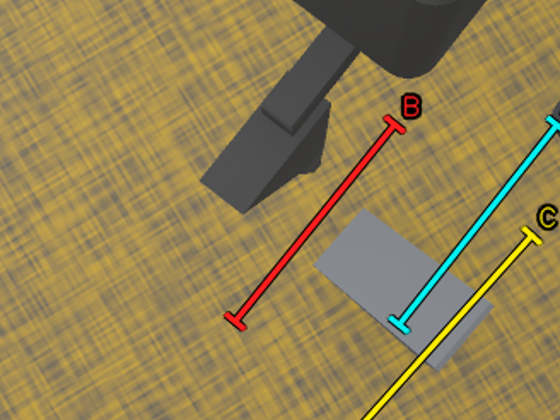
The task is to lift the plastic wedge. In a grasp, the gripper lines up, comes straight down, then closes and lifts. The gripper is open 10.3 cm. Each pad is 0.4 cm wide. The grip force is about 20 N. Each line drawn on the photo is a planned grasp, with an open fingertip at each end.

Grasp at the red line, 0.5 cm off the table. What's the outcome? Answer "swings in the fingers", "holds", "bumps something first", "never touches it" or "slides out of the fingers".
never touches it
